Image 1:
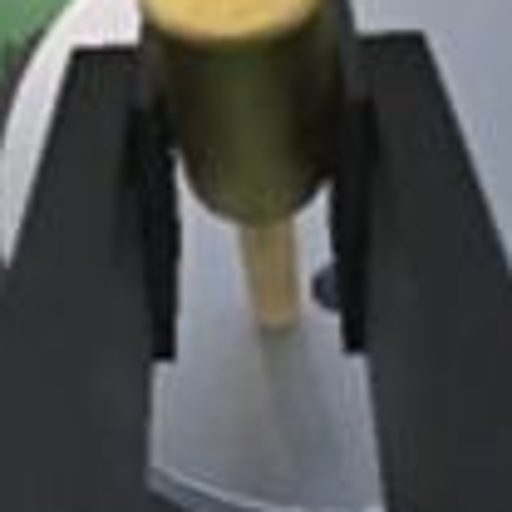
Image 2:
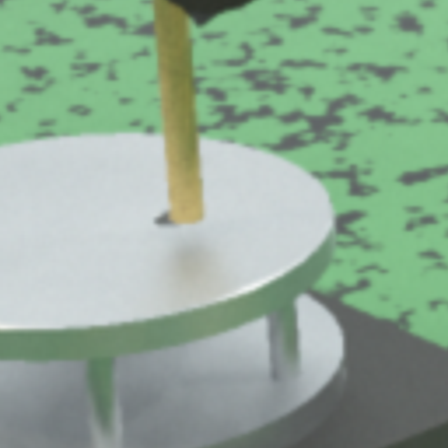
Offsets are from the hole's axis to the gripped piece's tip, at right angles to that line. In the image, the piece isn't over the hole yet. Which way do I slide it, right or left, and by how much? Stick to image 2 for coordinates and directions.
Left, 2.5 mm
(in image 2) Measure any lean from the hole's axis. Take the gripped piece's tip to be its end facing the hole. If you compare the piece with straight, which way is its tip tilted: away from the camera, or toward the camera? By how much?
Away from the camera, 2 degrees
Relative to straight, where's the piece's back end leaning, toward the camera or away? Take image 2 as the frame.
It's leaning toward the camera.
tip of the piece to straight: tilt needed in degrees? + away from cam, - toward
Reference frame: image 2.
-2°
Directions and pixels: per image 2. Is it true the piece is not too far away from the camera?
Yes
